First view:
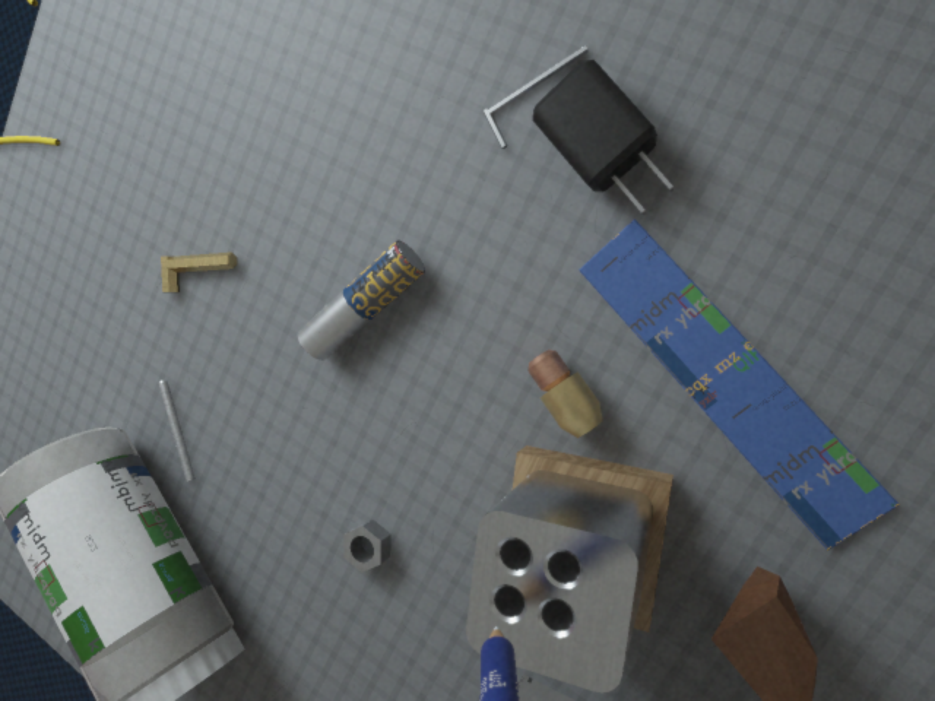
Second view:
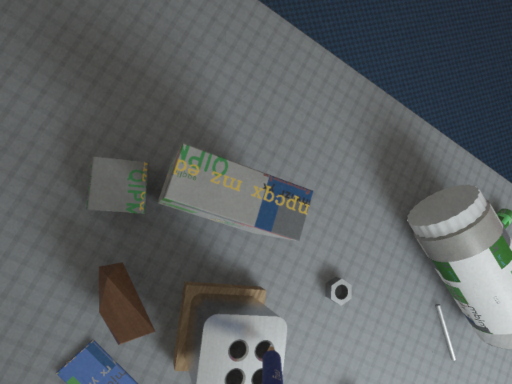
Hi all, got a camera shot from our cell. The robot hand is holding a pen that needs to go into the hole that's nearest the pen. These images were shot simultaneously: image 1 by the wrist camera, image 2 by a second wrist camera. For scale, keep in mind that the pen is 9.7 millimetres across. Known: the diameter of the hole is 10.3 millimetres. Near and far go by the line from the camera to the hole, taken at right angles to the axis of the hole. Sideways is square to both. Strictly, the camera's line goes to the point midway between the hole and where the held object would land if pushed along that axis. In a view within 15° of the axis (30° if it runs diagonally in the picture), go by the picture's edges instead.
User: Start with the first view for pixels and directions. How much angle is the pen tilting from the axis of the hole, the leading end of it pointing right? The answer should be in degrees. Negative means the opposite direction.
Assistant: -14
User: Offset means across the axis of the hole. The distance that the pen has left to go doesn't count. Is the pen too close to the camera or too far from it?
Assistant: Too far
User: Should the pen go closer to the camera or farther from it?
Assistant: Closer
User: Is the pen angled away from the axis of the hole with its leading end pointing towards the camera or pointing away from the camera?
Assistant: away
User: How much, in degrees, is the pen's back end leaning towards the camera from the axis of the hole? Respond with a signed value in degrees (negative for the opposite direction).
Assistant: 13
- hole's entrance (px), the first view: [508, 603]
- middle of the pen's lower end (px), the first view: [496, 627]
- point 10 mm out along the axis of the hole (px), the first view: [498, 617]
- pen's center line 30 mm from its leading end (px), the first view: [498, 676]
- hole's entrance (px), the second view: [264, 350]
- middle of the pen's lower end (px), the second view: [271, 345]
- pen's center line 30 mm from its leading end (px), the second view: [272, 372]
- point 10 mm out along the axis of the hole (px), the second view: [270, 357]
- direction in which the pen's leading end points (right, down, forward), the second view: [0.03, 0.00, 1.00]
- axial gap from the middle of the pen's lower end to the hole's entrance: 6.9 mm
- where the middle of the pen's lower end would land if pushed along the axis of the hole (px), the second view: [267, 341]
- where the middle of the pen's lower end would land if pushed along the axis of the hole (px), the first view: [503, 618]
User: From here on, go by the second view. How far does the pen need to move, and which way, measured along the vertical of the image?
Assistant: 5.1 mm toward the bottom
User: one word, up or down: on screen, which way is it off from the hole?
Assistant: up
